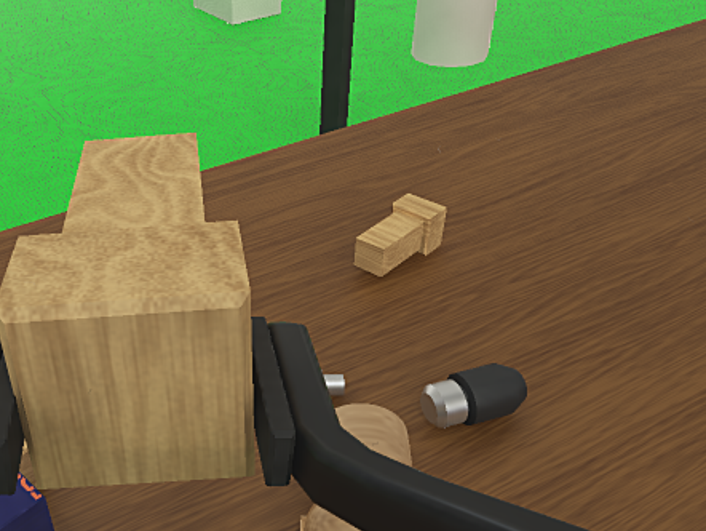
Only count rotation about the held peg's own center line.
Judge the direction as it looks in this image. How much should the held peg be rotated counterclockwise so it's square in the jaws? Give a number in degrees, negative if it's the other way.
-4

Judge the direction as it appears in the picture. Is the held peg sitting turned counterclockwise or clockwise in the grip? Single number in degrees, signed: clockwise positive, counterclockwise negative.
-4

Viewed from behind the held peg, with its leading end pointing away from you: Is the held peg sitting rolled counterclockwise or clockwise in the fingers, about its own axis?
counterclockwise
